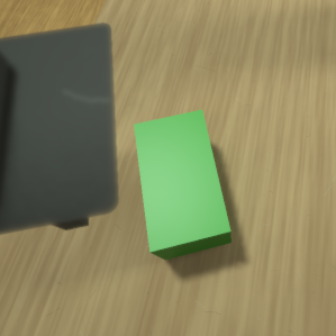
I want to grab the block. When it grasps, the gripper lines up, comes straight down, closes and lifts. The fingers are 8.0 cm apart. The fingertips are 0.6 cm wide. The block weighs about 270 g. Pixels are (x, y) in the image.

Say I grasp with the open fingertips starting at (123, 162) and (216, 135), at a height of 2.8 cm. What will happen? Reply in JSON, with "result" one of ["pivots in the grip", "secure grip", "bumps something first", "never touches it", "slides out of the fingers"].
{"result": "secure grip"}
